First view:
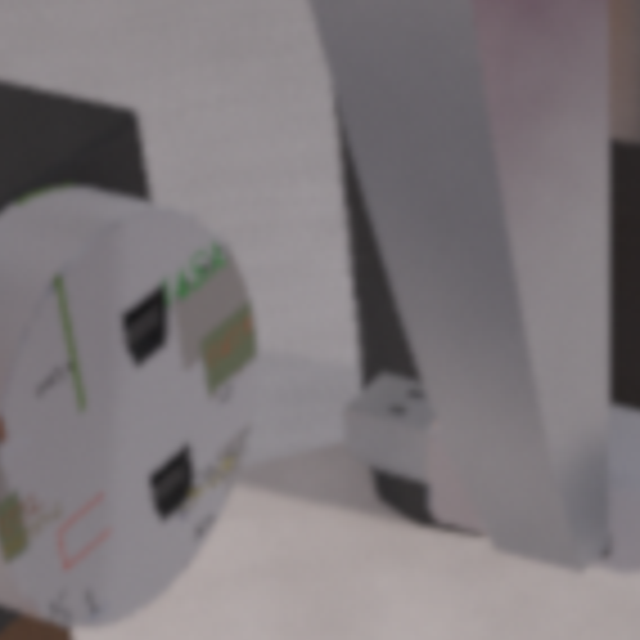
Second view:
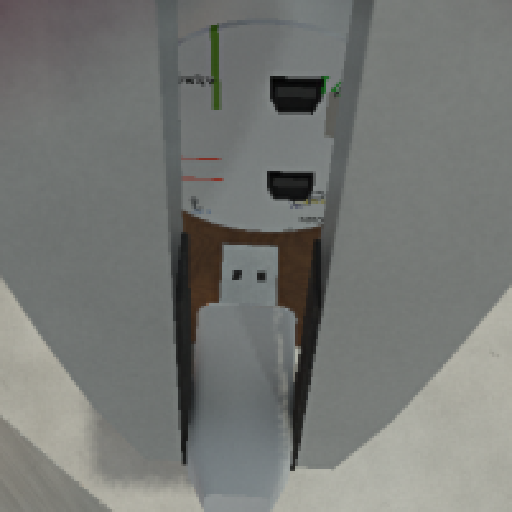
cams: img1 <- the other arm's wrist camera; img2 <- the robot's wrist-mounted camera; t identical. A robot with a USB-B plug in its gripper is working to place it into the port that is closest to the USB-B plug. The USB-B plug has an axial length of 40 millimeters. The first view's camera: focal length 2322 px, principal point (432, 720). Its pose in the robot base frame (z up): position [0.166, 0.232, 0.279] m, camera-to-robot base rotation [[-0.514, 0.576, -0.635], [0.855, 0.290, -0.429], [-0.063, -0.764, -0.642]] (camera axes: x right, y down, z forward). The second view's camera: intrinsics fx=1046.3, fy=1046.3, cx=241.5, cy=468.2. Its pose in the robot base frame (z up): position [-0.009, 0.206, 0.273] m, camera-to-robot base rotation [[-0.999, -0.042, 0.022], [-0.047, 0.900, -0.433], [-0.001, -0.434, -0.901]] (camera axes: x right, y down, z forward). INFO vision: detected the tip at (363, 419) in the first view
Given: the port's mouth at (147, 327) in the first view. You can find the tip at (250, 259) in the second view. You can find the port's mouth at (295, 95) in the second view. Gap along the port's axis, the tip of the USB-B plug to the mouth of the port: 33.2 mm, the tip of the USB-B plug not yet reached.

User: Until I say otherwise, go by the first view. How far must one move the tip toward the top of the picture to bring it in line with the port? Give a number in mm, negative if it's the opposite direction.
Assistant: 3
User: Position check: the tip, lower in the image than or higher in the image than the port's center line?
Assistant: Lower
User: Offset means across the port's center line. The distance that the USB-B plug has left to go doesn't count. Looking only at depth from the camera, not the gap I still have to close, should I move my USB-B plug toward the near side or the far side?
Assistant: Toward the far side.
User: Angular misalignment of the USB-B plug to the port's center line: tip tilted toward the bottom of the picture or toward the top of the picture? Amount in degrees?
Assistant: 0°
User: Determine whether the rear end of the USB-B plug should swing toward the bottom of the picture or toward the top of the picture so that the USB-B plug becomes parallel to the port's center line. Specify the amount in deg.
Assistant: 0°
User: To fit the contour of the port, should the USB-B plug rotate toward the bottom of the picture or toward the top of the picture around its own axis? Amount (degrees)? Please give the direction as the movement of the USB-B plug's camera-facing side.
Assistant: Down, 2°
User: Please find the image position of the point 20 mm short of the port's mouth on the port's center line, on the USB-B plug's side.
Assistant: (292, 366)
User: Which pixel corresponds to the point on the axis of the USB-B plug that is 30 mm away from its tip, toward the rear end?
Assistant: (614, 488)
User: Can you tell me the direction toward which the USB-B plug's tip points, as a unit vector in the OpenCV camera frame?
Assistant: [-0.86, -0.29, 0.43]
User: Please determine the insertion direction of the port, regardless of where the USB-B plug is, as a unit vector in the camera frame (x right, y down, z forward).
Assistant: [-0.86, -0.29, 0.43]
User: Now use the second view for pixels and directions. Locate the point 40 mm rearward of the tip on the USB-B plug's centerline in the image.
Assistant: (236, 504)
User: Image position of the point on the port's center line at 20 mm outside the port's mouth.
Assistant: (292, 192)
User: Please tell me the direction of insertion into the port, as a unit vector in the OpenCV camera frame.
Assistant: [0.05, -0.90, 0.43]
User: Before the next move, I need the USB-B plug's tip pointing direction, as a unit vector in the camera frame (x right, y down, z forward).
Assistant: [0.05, -0.90, 0.43]
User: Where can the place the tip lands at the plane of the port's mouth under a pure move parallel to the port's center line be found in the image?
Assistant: (259, 93)
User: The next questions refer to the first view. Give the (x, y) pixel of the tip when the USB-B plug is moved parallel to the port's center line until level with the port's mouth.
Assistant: (115, 351)
